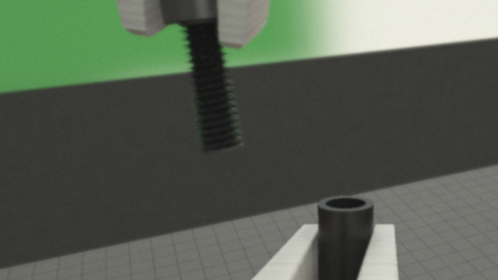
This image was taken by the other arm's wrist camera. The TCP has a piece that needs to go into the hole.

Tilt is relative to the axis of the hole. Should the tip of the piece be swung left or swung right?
It should be swung left.
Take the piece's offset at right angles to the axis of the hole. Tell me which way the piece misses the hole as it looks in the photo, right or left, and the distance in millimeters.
Left, 23.3 millimeters
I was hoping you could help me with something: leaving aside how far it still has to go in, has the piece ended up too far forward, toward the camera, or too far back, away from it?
forward
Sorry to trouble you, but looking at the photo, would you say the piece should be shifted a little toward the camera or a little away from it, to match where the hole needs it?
away
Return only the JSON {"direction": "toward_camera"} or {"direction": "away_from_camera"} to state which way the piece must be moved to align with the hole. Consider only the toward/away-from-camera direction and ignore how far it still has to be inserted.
{"direction": "away_from_camera"}
